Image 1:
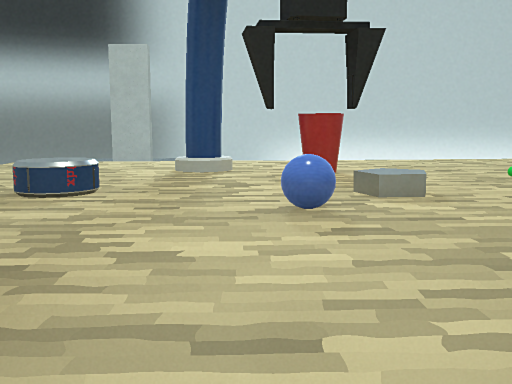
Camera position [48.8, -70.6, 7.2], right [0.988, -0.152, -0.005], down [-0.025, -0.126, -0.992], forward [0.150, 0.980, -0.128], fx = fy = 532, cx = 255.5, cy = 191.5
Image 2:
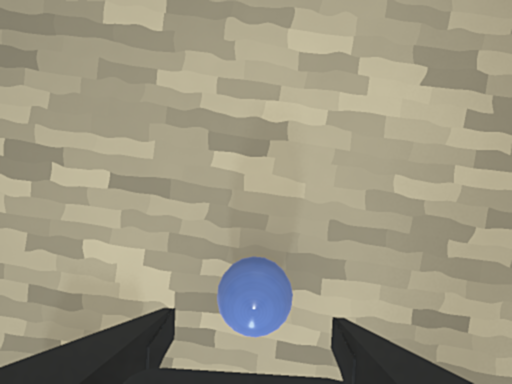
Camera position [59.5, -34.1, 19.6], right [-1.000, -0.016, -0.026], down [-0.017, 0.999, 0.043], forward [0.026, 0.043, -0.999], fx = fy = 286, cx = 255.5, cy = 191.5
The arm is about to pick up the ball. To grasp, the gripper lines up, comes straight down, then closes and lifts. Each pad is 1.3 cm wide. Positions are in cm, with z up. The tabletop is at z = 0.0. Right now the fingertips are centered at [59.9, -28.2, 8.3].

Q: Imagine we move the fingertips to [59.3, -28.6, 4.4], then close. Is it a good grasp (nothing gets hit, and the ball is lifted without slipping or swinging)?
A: No.

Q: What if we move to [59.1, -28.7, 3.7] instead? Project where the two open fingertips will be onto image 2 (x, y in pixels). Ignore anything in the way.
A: [214, 273] and [326, 279]

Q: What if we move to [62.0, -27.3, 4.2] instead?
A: [160, 300] and [274, 307]

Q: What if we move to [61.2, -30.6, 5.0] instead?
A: [170, 245] and [291, 251]
